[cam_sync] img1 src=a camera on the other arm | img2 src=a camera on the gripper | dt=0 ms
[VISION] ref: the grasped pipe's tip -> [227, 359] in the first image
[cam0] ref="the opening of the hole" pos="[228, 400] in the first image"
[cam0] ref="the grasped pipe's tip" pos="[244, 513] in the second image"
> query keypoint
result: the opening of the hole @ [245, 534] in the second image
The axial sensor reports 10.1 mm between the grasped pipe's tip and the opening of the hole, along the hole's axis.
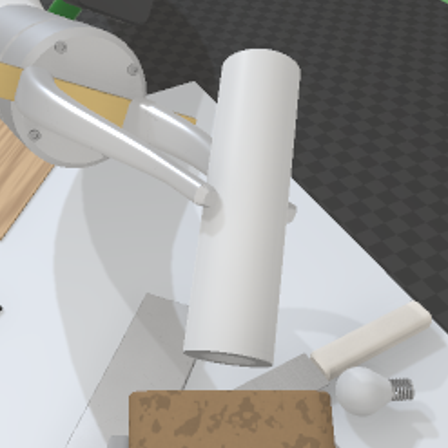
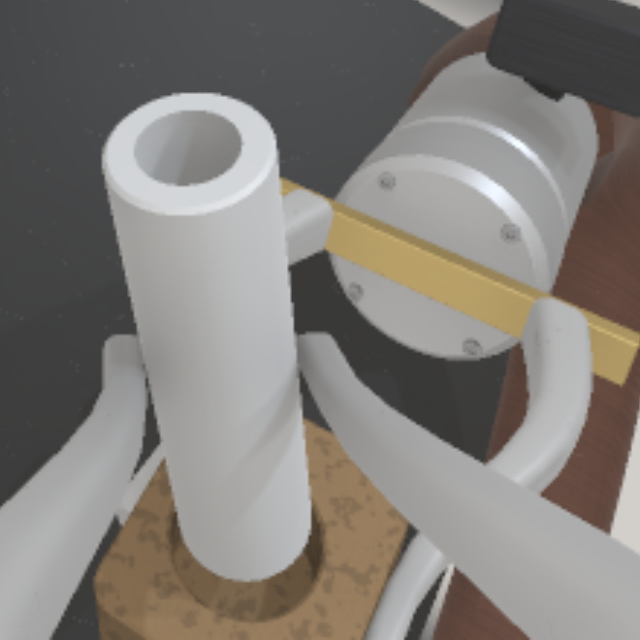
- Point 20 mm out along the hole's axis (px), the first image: [225, 318]
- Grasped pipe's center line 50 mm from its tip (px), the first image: [248, 175]
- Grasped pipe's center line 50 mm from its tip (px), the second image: [214, 319]
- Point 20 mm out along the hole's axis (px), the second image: [250, 480]
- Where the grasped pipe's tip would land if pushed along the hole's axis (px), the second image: [242, 539]
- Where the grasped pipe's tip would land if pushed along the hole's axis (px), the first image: [229, 401]
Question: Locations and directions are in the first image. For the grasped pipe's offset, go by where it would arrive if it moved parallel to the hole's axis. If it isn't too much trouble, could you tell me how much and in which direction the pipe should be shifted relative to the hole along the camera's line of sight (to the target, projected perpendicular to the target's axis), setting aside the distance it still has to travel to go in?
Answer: 1.0 mm toward the camera
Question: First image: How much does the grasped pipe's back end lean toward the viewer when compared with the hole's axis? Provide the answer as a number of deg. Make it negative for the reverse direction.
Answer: 0.7
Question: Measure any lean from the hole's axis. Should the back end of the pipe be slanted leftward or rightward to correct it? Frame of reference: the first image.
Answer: It should be slanted leftward.
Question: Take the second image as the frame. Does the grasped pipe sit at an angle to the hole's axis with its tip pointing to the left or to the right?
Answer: Right
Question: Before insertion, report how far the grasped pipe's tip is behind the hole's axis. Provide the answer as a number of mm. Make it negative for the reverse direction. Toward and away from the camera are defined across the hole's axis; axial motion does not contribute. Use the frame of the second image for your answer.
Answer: -0.8
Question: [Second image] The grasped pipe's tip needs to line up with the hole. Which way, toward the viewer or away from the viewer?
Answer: Away
